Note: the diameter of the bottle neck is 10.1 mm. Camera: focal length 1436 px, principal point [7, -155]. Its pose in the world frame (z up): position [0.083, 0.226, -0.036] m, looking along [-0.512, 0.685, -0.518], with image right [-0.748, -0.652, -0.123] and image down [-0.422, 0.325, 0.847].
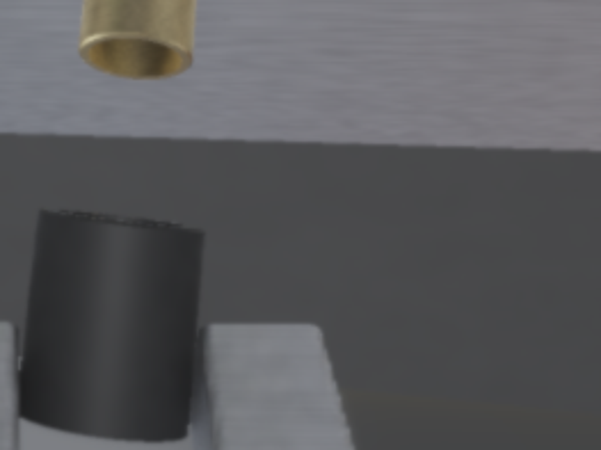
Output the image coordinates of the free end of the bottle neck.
[135, 58]
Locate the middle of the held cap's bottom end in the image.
[121, 218]
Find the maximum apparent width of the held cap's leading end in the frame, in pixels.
168
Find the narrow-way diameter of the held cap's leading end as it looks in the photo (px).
6
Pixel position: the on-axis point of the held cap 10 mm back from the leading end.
[109, 340]
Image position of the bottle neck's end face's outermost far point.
[133, 80]
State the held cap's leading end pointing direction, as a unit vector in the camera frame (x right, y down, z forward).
[0.12, -0.97, 0.21]
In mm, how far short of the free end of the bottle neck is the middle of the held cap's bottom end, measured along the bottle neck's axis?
13.3 mm
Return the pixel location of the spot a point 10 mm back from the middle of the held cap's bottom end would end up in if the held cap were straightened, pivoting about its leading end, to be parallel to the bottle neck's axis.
[111, 338]
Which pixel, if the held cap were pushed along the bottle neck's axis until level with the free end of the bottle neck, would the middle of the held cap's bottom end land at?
[133, 73]
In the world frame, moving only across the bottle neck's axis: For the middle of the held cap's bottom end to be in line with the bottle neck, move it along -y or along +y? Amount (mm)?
2.5 mm -y
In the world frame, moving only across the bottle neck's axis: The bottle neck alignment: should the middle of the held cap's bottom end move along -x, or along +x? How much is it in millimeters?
2.3 mm +x
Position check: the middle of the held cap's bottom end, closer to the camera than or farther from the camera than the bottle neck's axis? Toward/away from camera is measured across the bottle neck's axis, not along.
farther
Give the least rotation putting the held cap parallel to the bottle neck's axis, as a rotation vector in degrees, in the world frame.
[14, 13, 0]
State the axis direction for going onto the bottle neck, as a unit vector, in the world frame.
[0.00, 0.00, -1.00]
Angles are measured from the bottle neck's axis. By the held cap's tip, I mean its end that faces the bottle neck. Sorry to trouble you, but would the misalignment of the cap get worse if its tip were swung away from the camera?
No
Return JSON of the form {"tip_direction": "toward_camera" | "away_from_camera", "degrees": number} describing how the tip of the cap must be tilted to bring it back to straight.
{"tip_direction": "away_from_camera", "degrees": 19}
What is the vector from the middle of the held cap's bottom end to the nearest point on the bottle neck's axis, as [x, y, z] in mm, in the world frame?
[2.3, -2.5, 0.0]
